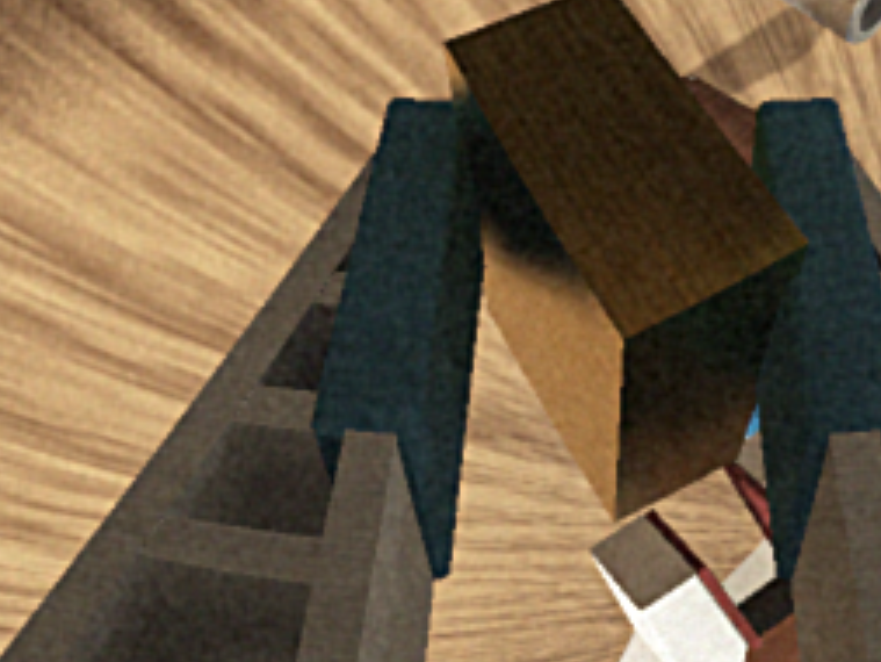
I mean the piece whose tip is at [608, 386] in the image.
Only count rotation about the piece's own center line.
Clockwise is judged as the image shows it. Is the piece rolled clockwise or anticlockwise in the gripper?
Anticlockwise

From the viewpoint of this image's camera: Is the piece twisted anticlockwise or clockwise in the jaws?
Anticlockwise

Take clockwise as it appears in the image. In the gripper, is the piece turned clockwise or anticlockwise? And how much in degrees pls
29° anticlockwise

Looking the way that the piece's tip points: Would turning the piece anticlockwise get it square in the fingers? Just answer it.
No
